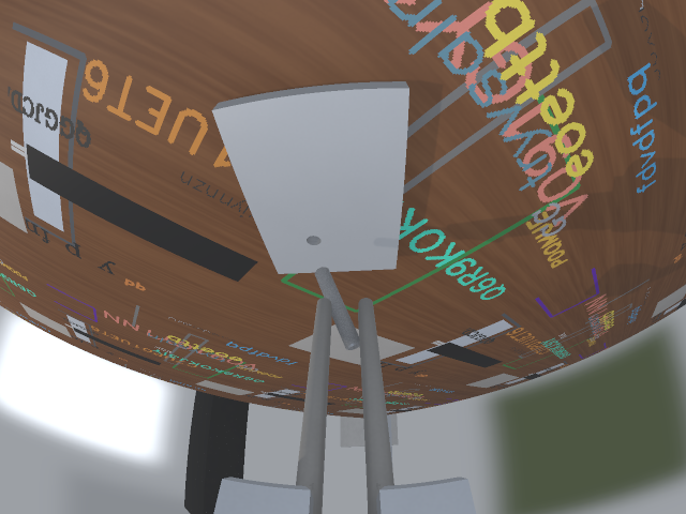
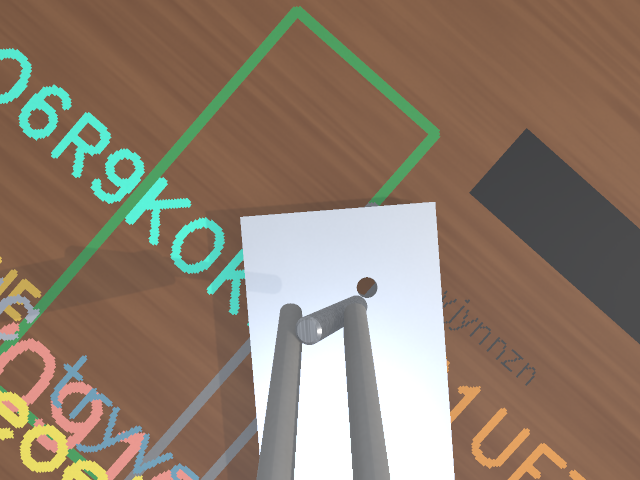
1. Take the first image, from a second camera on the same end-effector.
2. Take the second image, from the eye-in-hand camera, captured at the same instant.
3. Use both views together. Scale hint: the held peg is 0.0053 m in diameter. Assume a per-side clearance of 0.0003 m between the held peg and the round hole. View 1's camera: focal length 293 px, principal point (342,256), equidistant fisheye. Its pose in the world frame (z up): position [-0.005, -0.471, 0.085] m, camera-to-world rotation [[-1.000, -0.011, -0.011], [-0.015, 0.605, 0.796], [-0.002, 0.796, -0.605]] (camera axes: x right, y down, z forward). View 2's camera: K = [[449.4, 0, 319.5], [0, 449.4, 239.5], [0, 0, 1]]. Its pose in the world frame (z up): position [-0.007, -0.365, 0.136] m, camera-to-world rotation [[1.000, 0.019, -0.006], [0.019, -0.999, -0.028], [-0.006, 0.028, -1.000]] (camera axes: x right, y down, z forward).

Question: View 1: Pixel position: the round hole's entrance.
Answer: (313,240)
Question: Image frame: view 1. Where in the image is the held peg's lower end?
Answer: (321,270)
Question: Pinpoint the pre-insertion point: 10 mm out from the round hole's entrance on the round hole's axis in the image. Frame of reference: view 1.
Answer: (312,260)
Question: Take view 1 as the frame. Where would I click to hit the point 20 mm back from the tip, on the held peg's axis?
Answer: (341,318)
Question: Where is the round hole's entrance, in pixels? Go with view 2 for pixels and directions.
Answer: (367,287)
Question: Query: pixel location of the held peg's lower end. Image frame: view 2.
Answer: (357,305)
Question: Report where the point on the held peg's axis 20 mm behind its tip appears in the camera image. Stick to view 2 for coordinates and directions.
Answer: (328,320)
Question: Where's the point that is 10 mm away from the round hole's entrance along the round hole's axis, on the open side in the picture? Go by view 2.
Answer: (370,292)
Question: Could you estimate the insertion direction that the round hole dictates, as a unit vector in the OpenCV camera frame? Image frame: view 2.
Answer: [0.01, -0.03, 1.00]
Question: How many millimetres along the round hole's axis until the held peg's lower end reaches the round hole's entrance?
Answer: 16 mm
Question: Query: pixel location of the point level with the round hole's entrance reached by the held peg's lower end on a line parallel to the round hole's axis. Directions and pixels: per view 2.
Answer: (353,295)
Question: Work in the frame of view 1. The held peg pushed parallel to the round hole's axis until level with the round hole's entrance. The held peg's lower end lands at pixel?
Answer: (323,236)
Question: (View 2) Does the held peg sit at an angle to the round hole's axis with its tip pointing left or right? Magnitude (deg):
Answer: 21.7 deg right
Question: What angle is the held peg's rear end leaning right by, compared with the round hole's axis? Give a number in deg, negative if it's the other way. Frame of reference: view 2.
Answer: -21.7
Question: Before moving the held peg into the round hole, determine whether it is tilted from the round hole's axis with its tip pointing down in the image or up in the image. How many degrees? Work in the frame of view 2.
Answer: 0.7 deg down
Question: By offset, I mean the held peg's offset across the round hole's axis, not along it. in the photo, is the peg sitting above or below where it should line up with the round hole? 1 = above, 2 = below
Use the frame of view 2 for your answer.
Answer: 2
